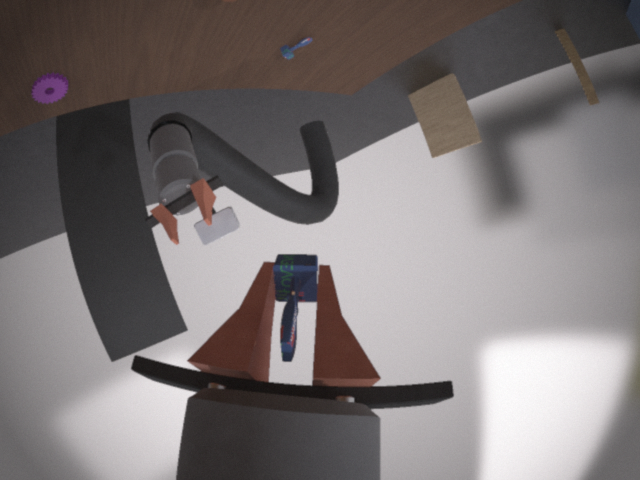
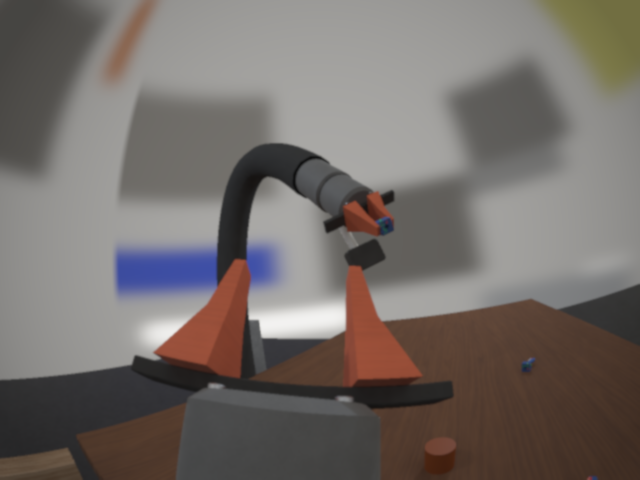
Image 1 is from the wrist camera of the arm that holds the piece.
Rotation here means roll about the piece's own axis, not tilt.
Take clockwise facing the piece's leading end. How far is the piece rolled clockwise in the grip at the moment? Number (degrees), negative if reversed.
+2

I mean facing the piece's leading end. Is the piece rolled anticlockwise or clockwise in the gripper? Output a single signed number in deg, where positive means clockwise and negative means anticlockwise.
+2

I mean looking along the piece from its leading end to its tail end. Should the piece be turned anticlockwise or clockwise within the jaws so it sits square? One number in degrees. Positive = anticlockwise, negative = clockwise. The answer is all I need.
+2
